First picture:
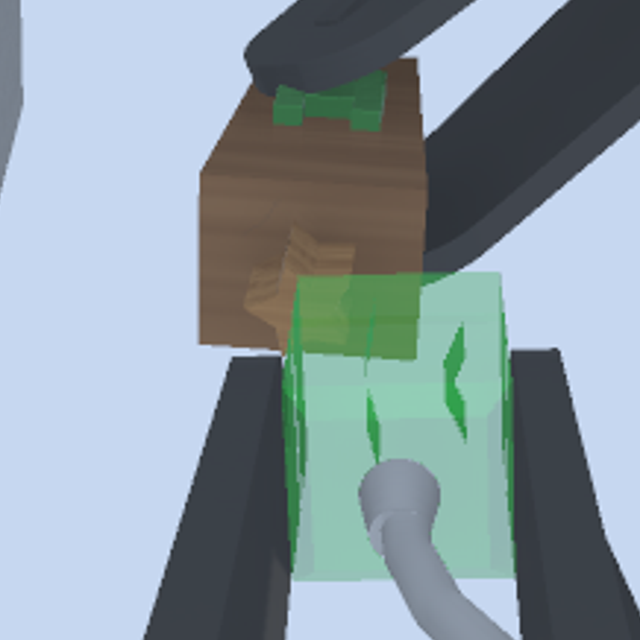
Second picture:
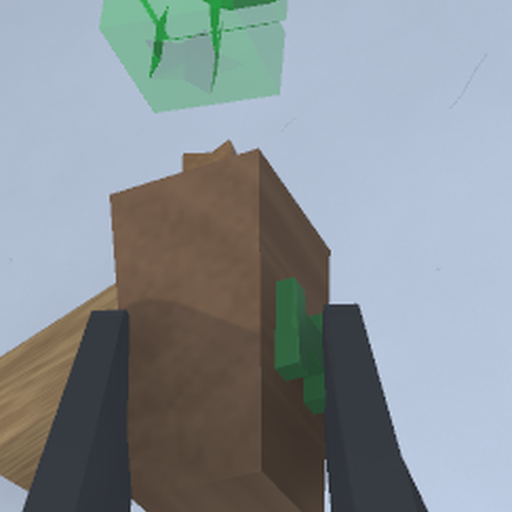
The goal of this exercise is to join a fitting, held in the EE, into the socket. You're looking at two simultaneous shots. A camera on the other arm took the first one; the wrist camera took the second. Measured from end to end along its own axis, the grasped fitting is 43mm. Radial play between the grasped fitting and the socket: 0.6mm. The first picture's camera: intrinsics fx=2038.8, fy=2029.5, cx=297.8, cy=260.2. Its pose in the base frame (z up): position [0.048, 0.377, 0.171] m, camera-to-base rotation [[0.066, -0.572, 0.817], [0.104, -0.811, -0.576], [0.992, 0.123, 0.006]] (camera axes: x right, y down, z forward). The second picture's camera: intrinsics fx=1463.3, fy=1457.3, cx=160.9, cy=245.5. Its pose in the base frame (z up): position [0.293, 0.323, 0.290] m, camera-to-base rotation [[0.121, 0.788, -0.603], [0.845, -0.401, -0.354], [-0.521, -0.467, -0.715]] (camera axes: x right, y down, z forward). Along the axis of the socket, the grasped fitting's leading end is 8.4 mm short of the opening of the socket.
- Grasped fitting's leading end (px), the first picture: (300, 313)
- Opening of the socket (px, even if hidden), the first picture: (401, 362)
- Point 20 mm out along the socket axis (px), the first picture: (402, 277)
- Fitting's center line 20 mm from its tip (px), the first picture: (321, 210)
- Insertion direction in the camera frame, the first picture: [-0.05, 0.34, -0.94]
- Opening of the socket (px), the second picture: (191, 62)
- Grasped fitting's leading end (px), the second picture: (221, 165)
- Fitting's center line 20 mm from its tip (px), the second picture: (225, 313)
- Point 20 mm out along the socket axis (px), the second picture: (172, 214)
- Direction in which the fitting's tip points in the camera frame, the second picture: [0.00, -0.81, 0.59]
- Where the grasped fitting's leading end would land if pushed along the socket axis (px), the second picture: (227, 105)
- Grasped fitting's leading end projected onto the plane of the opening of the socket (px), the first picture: (295, 351)
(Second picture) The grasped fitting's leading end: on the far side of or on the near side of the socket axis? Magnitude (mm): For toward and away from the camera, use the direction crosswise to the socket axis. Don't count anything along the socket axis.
7.3 mm to the far side
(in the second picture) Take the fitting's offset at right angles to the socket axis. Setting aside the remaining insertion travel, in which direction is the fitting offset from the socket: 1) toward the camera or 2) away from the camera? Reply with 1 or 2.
2
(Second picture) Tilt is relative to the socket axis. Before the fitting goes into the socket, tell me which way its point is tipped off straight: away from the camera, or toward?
Away
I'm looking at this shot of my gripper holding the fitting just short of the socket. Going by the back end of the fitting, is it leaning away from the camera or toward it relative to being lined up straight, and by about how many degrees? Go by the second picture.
Toward the camera, 6°
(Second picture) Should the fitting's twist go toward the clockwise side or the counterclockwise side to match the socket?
clockwise
